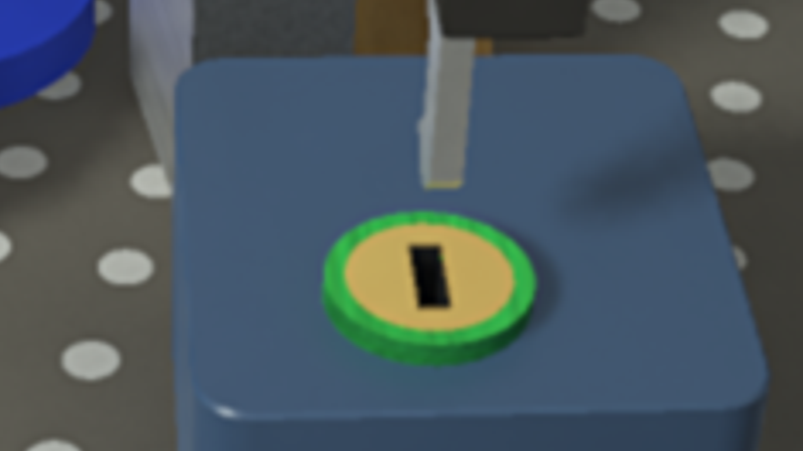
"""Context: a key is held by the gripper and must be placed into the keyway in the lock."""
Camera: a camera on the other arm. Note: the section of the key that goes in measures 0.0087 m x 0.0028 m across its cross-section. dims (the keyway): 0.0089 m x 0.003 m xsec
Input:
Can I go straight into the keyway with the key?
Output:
Yes. It's lined up and straight, so guide it straight in.
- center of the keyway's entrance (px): [429, 276]
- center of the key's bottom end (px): [438, 179]
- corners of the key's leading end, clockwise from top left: [420, 170], [452, 169], [456, 188], [423, 188]
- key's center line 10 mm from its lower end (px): [445, 82]
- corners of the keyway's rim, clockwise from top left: [407, 245], [441, 244], [452, 308], [417, 309]
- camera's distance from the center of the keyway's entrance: 24.9 cm
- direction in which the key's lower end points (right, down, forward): [-0.05, 0.79, 0.61]
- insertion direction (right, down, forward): [-0.05, 0.79, 0.61]
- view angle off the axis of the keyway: 51.3°
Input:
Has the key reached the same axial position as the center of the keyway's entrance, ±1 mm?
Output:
no
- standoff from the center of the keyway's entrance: 10.5 mm
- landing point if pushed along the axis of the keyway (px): [430, 275]
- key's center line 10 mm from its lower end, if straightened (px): [445, 82]
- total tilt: 0.3°
